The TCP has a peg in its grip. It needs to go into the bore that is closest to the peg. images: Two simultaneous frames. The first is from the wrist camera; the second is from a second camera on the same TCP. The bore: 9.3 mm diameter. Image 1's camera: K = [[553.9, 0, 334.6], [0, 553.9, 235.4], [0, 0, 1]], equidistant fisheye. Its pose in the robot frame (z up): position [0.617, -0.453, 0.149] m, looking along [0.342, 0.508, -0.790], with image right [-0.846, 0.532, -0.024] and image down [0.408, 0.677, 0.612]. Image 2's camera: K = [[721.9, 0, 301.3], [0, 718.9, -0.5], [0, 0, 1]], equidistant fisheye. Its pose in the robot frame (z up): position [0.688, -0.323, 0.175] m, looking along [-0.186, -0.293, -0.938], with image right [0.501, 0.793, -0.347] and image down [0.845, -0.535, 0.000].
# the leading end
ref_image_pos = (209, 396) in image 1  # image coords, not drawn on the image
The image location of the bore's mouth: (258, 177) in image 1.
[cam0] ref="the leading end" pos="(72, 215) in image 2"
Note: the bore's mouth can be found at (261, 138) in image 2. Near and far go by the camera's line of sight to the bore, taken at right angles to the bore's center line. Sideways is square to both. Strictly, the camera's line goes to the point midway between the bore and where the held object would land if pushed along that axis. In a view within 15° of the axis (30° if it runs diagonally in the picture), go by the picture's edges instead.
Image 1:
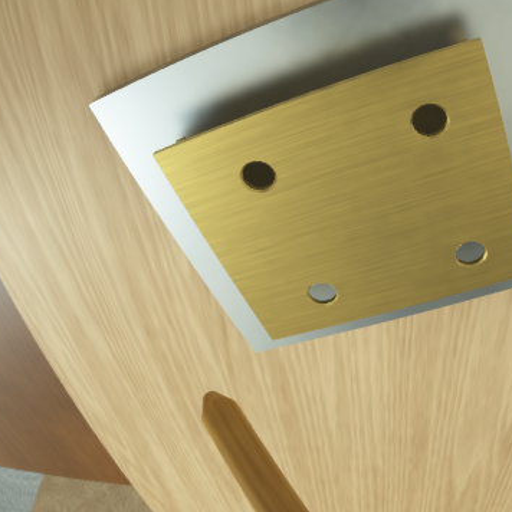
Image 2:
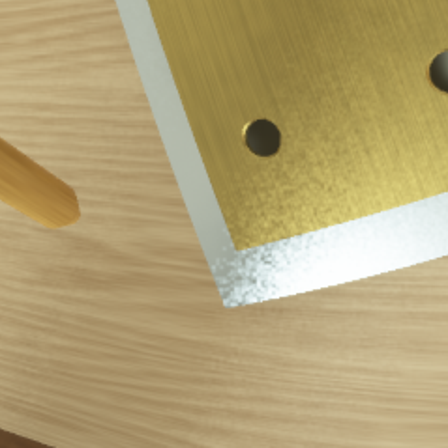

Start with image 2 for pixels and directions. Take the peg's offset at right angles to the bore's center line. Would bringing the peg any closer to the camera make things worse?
Yes
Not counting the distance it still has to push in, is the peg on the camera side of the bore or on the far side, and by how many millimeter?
On the camera side, 1 mm.
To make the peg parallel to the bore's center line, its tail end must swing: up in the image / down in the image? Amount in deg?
30.6° down
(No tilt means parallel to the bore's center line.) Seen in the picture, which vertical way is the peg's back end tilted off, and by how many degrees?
Up, 30.6°
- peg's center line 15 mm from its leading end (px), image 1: (247, 459)
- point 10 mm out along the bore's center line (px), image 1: (252, 197)
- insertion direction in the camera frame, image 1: [0.02, -0.61, 0.79]
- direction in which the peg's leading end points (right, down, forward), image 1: [-0.54, -0.51, 0.66]
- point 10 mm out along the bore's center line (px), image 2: (244, 146)
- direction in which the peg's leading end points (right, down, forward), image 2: [0.29, 0.56, 0.77]
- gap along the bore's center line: 73 mm
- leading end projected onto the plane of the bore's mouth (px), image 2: (263, 135)
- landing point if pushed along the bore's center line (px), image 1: (260, 178)
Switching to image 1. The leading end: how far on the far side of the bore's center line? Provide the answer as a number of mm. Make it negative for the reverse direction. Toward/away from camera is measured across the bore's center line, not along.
0
